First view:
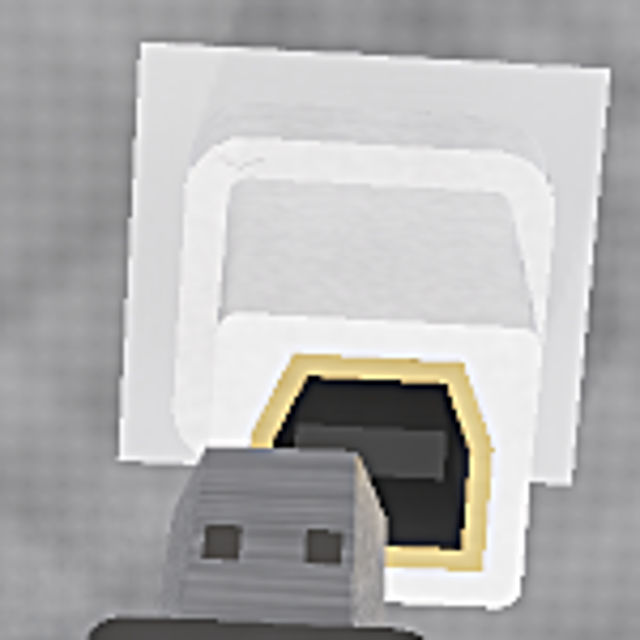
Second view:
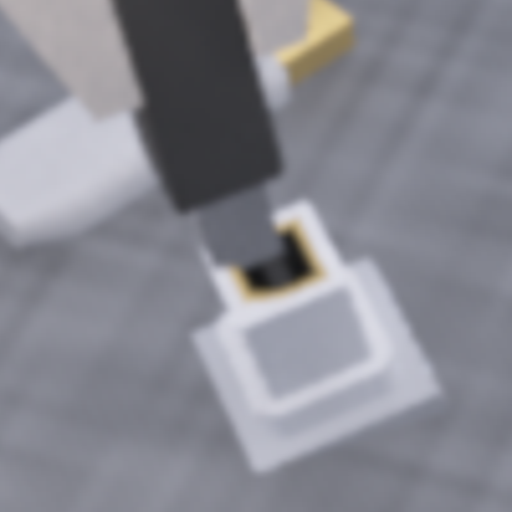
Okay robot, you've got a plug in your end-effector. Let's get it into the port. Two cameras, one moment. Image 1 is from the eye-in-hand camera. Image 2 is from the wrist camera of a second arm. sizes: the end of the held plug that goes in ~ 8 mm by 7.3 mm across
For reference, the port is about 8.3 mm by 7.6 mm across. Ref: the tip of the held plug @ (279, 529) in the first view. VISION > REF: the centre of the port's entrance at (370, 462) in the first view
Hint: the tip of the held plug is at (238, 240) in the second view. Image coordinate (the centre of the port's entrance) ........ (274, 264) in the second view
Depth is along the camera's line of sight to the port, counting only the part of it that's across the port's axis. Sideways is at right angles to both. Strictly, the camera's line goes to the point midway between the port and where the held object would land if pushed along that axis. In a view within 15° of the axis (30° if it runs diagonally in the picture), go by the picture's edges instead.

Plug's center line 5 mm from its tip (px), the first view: (271, 621)
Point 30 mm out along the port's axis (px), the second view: (195, 67)
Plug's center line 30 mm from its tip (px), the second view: (176, 34)
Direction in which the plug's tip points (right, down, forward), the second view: [0.06, 0.52, 0.85]
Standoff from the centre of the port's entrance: 9 mm
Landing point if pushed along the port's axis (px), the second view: (261, 298)
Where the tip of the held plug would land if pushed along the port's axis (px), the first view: (282, 396)
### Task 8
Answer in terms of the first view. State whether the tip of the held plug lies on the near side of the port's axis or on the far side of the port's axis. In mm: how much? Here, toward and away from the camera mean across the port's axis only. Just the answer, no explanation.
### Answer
Near side, 3 mm
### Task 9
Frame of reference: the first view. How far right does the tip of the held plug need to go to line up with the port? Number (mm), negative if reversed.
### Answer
4
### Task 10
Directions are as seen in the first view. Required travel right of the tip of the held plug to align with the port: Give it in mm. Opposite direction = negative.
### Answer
4
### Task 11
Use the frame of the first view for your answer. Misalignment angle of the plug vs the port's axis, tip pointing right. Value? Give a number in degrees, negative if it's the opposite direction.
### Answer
3
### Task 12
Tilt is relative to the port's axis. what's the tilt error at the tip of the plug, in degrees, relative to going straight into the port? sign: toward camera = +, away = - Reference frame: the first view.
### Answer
+4°
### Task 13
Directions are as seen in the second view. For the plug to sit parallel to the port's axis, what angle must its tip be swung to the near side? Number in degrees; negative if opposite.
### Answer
2
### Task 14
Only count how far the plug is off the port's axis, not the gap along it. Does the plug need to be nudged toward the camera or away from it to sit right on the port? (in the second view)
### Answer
Away from it
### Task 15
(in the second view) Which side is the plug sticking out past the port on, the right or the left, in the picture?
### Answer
left
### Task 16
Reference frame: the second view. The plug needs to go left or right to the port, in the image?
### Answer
Right
